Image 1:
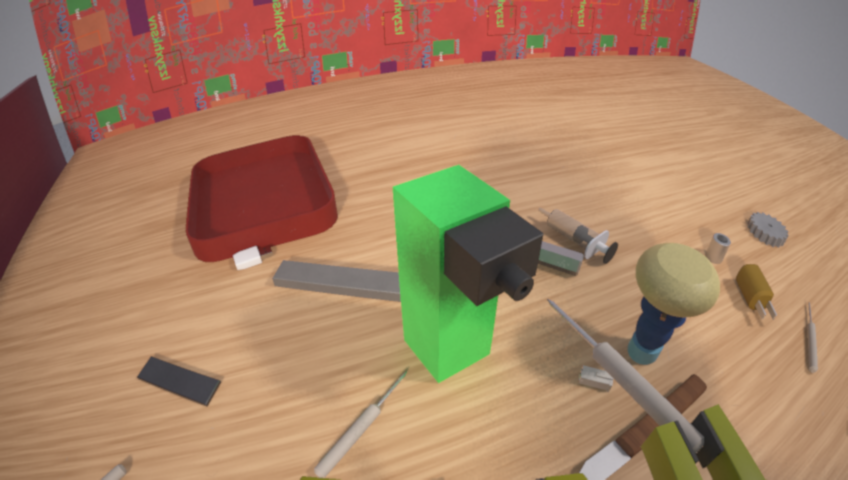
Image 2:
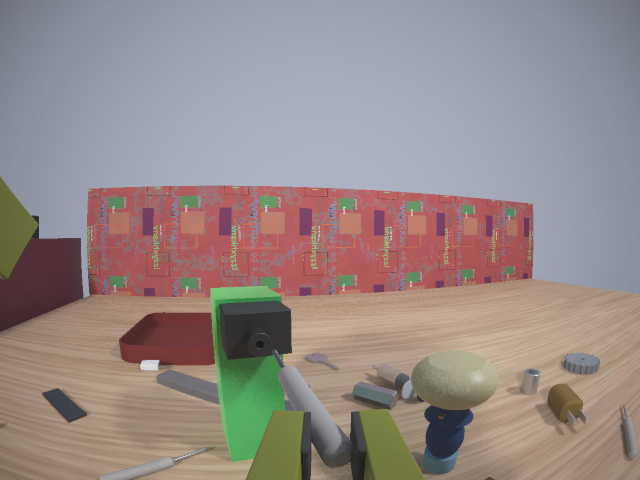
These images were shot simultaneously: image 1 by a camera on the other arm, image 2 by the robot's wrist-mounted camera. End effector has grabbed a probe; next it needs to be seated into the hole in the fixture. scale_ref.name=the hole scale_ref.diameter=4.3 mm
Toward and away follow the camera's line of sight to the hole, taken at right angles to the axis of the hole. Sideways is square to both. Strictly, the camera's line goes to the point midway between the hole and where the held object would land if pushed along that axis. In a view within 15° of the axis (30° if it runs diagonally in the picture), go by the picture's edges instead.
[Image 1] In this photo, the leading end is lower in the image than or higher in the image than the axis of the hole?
Higher
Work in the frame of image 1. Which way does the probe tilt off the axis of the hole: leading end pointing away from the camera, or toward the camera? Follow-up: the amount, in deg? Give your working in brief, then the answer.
If it were straight, the probe would be seen about 65° from end-on
It's seen about 59° from end-on
Its tail end leans 65 - 59 = 6° toward the camera, so its leading end points away from the camera
So: 6° away
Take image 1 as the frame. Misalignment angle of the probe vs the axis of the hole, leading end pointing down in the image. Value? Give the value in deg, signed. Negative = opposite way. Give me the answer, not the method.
-3
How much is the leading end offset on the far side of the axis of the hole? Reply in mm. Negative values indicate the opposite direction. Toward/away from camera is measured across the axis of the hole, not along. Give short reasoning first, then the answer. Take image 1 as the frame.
Image 1: leading end at (547, 298), hole at (524, 290)
Image 2: leading end at (273, 349), hole at (259, 345)
Let g be the gap along the axis, d the offset away from image 1's camera, and s the offset downward in image 1
s ≈ -3.7 mm
In image 1 it looks 10.0 mm out along the axis: 0.88 g + 0.47 d = 10.0
In image 2 it looks 5.5 mm out along the axis: 0.39 g + 0.91 d + 0.13 s = 5.5
Solving: g = 10.2 mm, d = 2.2 mm
So: 2.2
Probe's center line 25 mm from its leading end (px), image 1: (584, 335)
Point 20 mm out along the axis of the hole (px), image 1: (555, 317)
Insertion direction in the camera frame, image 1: [-0.54, -0.52, 0.66]
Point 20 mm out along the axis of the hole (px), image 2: (270, 359)
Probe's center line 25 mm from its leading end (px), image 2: (283, 367)
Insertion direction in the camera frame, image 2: [-0.40, -0.01, 0.92]
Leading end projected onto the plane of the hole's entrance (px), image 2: (267, 342)
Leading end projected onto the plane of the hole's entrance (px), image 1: (531, 285)
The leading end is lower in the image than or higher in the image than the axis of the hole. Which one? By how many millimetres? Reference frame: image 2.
0.7 mm higher
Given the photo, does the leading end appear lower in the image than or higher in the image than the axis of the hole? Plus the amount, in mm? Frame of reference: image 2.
0.7 mm higher
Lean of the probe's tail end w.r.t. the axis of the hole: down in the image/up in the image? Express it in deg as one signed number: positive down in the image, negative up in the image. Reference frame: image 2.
-3
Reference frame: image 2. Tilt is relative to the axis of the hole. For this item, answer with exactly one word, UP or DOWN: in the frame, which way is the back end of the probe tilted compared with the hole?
UP
